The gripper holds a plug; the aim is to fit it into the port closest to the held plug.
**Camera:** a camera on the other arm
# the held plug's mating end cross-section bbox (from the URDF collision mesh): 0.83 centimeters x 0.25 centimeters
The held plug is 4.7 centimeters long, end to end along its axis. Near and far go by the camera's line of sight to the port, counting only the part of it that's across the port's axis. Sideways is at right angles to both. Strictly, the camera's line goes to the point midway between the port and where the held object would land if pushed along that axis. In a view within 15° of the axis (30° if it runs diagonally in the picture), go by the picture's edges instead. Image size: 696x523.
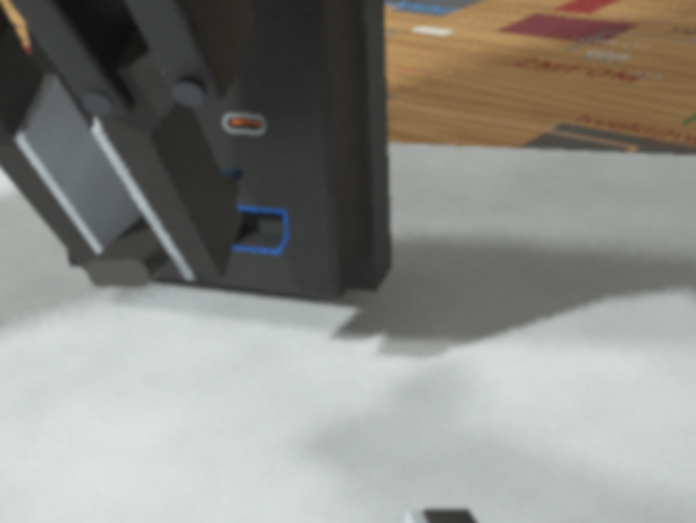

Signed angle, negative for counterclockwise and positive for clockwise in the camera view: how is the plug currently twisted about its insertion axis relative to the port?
-7°
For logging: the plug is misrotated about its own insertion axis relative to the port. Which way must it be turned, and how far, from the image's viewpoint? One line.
clockwise 7 degrees
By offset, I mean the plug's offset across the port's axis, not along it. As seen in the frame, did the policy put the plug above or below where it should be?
Below
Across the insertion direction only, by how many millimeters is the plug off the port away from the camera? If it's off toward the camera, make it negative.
+4.4 mm
